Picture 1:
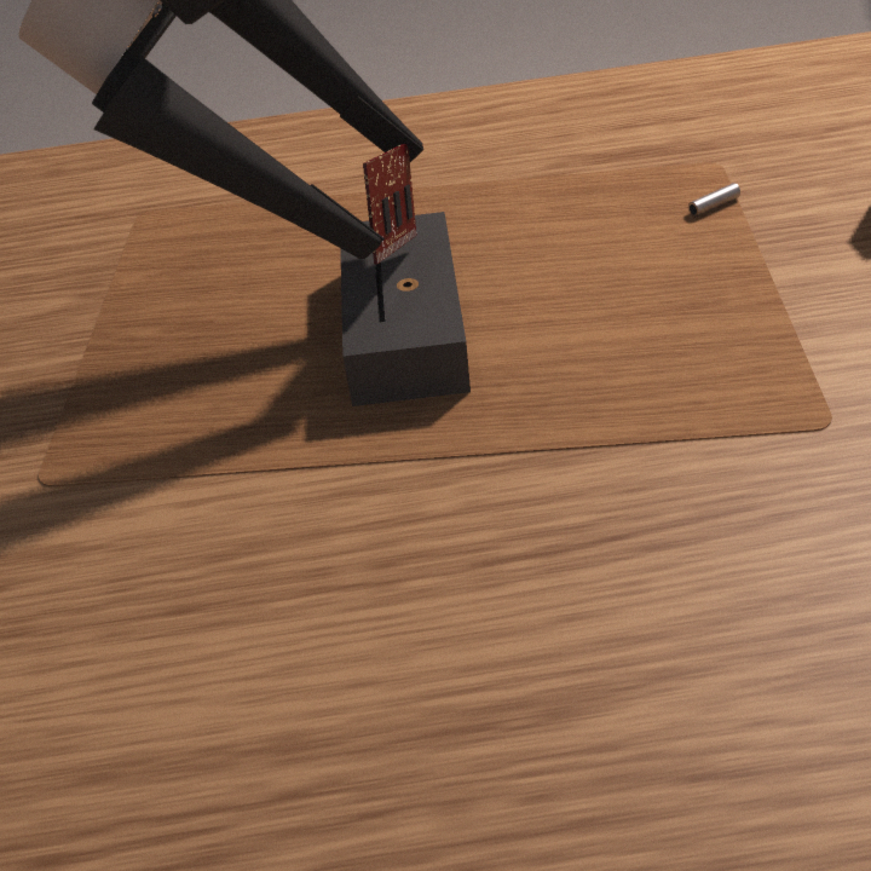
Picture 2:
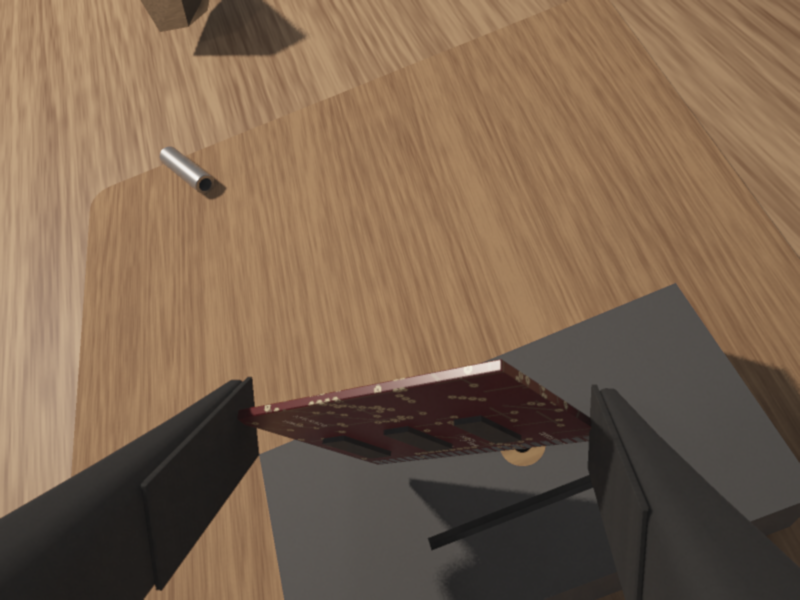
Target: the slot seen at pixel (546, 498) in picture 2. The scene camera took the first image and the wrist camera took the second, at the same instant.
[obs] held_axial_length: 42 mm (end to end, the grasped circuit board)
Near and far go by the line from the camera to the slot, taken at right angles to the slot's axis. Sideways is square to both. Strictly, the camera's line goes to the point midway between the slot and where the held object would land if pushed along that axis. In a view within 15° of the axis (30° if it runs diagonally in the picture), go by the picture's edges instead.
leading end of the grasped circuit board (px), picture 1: (396, 249)
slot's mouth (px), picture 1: (379, 288)
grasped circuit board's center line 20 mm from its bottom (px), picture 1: (391, 204)
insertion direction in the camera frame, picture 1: [0.09, 0.74, 0.67]
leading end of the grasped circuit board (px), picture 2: (482, 449)
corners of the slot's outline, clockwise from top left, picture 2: (427, 538), (662, 445), (669, 458), (431, 550)
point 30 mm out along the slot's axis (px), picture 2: (528, 454)
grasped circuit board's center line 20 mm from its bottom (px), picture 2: (428, 426)
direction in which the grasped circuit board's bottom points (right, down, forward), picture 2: [0.57, 0.37, 0.74]
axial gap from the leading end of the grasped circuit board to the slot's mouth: 14.1 mm
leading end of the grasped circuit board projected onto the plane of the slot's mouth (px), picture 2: (493, 469)
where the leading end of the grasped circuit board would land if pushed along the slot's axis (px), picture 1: (399, 275)
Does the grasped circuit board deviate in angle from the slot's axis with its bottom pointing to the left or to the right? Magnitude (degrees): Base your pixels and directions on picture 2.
18.6° right
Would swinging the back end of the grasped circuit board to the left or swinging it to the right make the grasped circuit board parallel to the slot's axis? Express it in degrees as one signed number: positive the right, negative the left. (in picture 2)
18.6
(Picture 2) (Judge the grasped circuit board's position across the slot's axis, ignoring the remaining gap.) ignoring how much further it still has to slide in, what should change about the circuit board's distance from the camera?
make it closer
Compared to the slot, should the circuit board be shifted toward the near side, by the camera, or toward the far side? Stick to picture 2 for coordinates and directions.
Toward the near side, 10.1 mm.
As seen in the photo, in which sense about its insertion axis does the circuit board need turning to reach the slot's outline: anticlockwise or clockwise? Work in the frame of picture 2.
anticlockwise
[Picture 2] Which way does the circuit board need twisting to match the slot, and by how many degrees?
Counterclockwise, 21.1°
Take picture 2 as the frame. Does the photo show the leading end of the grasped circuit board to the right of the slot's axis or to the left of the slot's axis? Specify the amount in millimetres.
7.1 mm left
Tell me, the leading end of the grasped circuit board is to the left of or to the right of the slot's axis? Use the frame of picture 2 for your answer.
left
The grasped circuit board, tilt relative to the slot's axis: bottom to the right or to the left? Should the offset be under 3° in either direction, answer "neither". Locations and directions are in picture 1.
neither
